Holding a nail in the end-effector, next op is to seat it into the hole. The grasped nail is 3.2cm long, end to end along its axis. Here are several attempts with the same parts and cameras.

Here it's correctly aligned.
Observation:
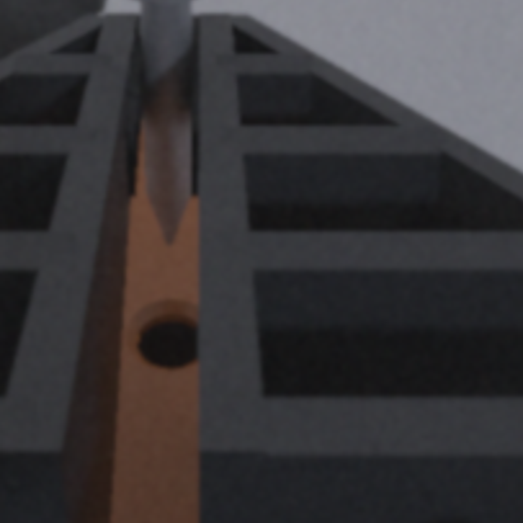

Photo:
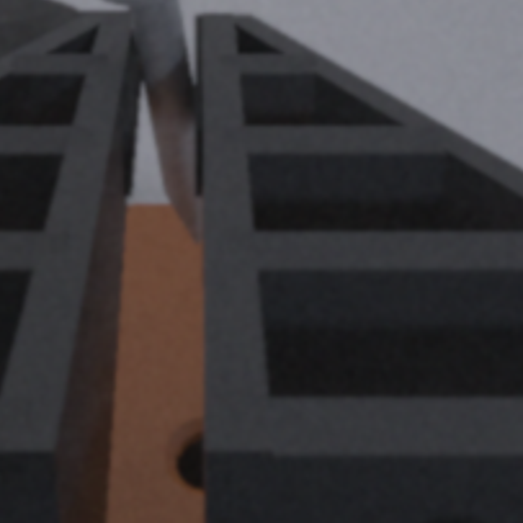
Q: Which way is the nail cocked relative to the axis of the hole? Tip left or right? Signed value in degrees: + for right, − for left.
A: 5.3

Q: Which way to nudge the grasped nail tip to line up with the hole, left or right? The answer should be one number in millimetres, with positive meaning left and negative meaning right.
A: 0
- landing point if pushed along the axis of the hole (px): [209, 424]

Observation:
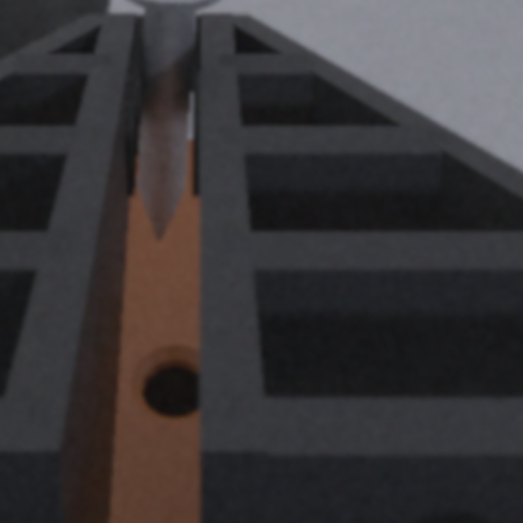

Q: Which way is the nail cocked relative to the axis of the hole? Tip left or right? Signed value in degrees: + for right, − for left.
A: -3.1

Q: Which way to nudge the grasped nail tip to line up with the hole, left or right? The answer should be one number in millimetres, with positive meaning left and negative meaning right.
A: -1

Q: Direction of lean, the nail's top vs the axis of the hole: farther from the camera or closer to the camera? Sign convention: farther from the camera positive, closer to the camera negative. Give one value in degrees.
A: -0.3
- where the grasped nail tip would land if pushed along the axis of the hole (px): [162, 370]

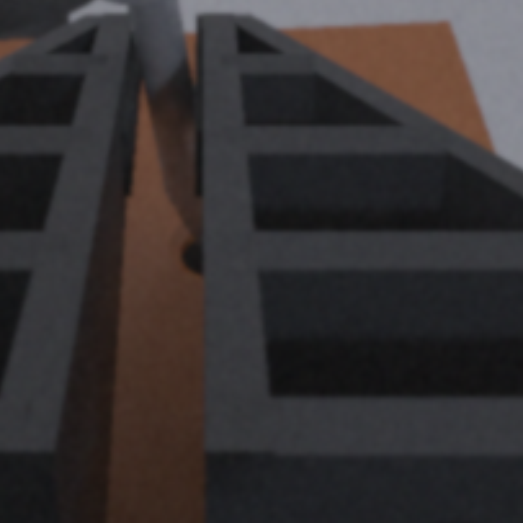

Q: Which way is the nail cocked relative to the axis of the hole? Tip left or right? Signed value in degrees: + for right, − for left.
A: 4.7

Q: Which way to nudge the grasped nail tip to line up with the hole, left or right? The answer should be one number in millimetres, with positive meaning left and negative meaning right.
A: -2

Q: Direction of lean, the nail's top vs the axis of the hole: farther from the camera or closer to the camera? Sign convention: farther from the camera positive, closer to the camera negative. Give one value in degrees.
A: 0.4
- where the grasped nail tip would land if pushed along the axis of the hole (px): [199, 243]

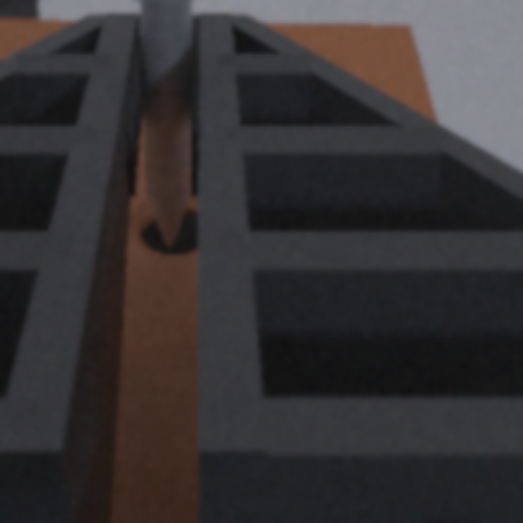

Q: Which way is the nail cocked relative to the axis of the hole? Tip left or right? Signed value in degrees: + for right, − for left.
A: 0.0

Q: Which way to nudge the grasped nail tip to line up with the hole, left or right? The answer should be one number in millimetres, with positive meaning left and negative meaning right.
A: -1

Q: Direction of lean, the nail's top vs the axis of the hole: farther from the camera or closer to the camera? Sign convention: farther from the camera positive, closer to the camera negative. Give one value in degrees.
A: 0.0
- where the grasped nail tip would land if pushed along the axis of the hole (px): [169, 250]
